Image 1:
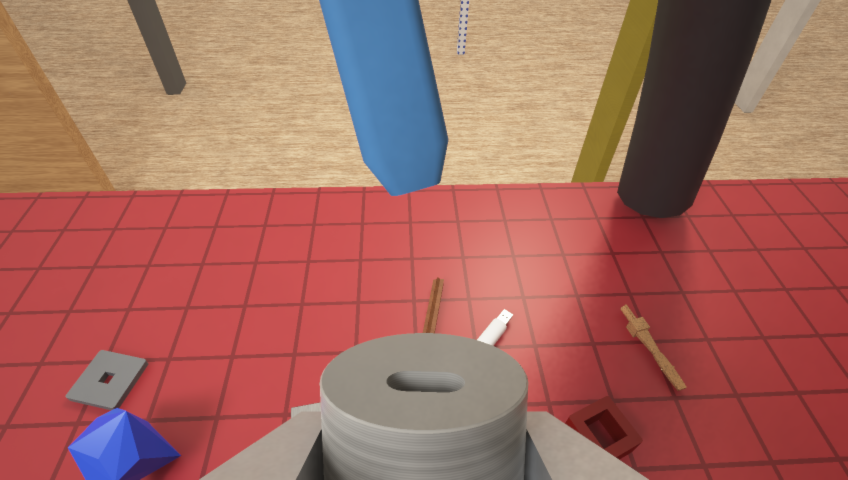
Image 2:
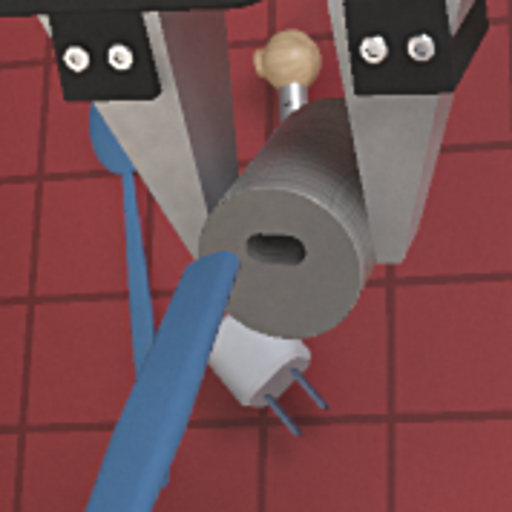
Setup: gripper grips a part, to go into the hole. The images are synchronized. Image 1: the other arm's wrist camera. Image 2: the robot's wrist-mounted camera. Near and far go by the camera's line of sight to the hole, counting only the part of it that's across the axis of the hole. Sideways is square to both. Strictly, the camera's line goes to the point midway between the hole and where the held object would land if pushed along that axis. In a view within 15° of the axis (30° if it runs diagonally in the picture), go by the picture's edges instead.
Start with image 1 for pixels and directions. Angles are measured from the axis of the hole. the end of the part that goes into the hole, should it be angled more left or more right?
left
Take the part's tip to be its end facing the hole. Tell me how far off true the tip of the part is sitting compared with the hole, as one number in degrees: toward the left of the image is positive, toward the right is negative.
-13°
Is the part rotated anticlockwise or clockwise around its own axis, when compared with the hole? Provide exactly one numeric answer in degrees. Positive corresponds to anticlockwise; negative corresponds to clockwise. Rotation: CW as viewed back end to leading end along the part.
17
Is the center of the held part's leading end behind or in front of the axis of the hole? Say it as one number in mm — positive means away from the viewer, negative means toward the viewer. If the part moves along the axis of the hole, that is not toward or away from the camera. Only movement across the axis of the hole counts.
-12.8
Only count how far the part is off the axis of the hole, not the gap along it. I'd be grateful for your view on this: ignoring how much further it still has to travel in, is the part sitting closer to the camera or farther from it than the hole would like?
closer
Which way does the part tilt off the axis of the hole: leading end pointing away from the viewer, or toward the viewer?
Away
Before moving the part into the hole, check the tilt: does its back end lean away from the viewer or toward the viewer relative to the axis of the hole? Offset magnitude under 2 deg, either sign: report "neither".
Toward
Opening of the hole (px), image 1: [425, 381]
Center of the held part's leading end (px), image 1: [415, 188]
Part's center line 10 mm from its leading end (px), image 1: [391, 89]
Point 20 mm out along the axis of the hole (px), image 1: [425, 241]
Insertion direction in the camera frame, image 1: [0.00, 0.98, 0.19]
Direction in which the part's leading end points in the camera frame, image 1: [0.23, 0.93, 0.30]
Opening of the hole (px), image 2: [275, 249]
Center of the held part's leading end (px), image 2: [215, 260]
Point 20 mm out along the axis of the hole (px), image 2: [237, 307]
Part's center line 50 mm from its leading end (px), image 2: [159, 403]
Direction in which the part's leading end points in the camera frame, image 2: [-0.02, -0.20, 0.98]
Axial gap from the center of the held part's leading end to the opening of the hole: 28.0 mm
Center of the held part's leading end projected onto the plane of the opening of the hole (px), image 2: [271, 182]
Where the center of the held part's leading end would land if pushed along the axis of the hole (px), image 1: [416, 435]
